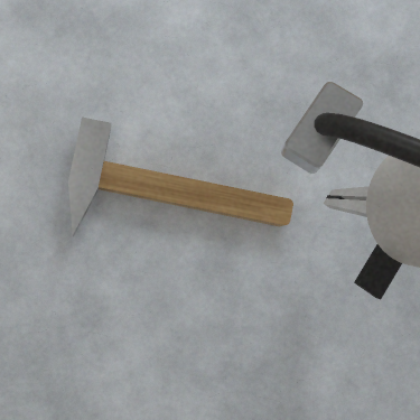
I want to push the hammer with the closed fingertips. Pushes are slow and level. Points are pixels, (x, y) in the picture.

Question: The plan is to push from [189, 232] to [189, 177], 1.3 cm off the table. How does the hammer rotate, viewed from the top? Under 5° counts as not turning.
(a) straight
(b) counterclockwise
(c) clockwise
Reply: b

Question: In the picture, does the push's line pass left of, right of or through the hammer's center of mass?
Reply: Right of it

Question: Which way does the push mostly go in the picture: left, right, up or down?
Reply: up
